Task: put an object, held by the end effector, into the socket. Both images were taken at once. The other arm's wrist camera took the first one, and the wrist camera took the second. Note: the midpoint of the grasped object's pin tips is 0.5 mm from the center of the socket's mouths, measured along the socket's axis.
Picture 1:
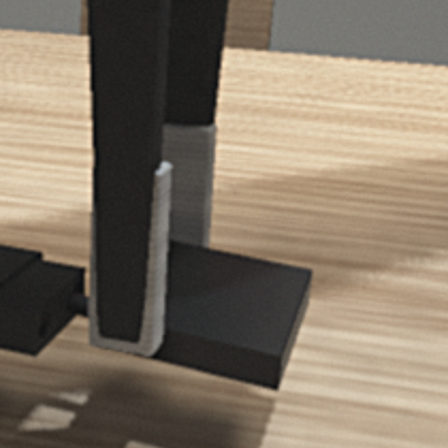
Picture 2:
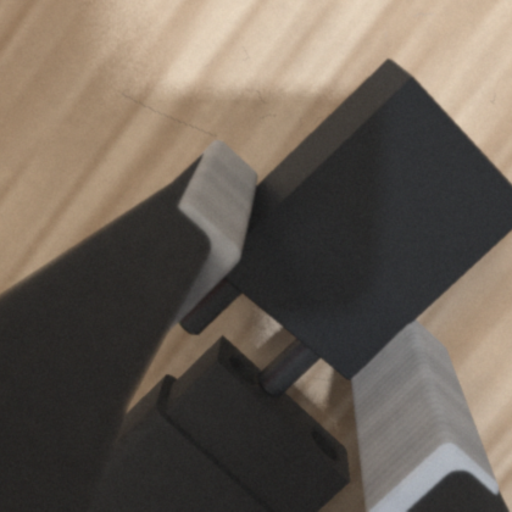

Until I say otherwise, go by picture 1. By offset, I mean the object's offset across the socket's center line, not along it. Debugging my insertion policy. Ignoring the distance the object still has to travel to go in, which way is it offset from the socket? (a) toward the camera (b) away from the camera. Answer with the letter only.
b
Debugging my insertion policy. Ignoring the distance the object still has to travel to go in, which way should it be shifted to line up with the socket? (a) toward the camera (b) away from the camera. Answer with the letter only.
a
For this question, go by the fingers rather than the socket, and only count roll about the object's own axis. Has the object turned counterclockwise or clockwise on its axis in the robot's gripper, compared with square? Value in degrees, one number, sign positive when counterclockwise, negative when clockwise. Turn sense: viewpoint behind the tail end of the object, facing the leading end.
+17
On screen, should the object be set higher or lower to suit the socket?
lower
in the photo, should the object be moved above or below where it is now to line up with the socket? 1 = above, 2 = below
2
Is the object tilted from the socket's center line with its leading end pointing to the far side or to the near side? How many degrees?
0 degrees
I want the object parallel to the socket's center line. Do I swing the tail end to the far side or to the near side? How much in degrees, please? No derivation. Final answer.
0 degrees
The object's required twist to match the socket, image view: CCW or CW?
CW
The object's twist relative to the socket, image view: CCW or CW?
CCW
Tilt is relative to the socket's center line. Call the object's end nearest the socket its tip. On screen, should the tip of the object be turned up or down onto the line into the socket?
down
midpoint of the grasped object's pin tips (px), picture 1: [85, 279]
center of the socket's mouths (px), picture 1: [61, 309]
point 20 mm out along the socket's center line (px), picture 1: [139, 325]
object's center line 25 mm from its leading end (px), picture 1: [178, 301]
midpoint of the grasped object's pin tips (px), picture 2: [226, 357]
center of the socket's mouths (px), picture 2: [284, 406]
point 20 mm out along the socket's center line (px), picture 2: [366, 329]
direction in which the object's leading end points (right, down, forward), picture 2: [-0.71, 0.69, 0.10]
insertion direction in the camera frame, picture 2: [-0.70, 0.70, 0.13]
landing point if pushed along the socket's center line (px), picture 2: [224, 359]
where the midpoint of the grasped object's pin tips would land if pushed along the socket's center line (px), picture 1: [83, 279]
